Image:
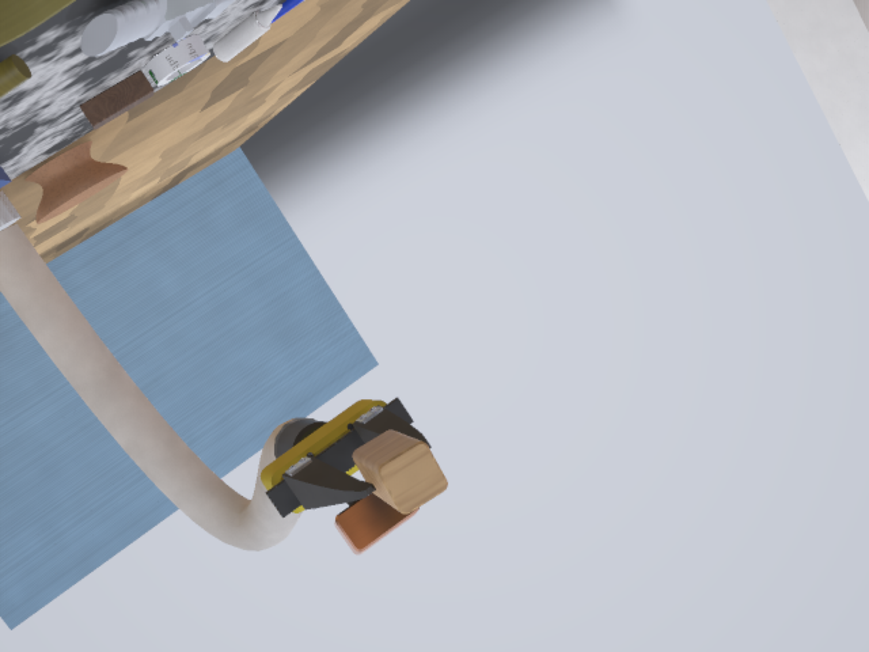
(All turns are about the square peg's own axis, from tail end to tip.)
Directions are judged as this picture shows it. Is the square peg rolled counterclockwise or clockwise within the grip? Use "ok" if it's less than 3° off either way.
clockwise
